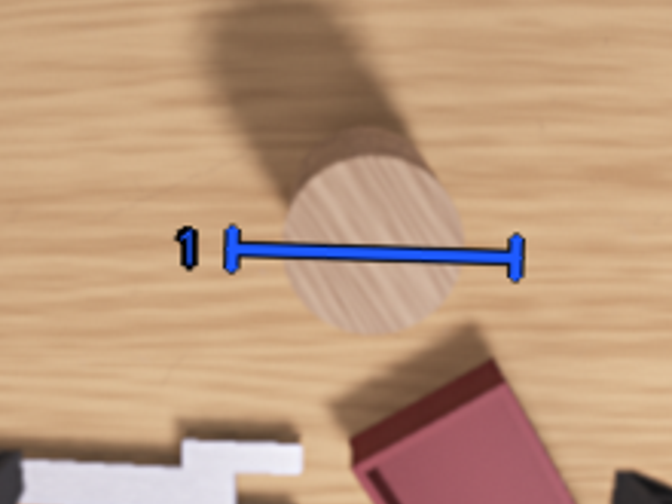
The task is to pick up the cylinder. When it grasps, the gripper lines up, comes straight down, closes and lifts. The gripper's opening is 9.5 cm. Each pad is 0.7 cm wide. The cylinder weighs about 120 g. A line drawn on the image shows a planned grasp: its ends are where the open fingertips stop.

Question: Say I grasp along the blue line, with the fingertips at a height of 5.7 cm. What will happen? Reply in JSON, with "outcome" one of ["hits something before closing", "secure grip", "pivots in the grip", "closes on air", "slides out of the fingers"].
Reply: {"outcome": "secure grip"}
